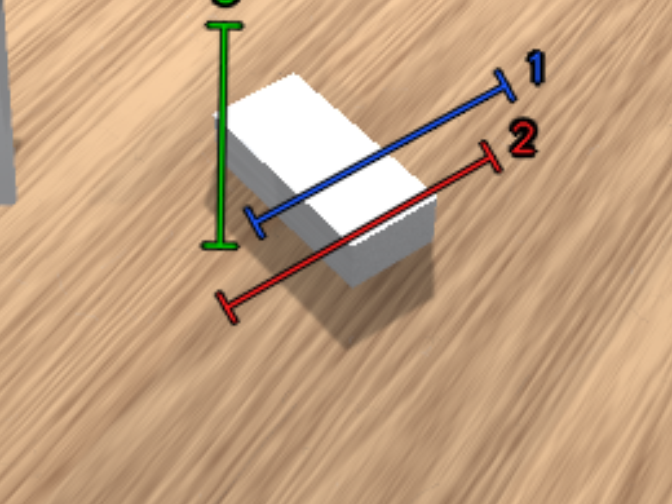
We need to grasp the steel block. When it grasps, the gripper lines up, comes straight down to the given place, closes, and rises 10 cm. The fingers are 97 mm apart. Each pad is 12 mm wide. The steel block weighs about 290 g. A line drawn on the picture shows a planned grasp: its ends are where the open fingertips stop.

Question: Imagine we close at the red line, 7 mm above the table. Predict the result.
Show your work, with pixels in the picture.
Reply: Open fingertips: [226, 307] and [491, 156]
Way in: clear.
The fingers overlap it by 10 mm from their tips.
Width at the pads: 29 mm
Once gripped, the pads press on it head-on.
Weight: about 290 g
Center of mass: [322, 176], 23 mm horizontally from the middle of where it's gripped
The pads can hold that.
Answer: It's held firmly, and lifts cleanly.
